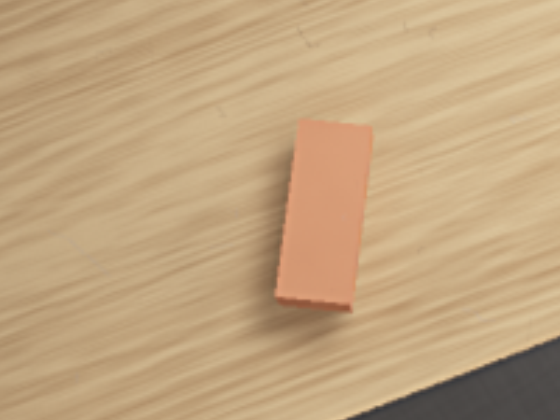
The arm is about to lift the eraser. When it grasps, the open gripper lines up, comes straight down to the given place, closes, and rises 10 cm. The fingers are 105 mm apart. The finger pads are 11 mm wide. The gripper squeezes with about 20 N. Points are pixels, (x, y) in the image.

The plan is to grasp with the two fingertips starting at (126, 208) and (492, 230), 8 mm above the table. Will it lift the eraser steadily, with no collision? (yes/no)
yes
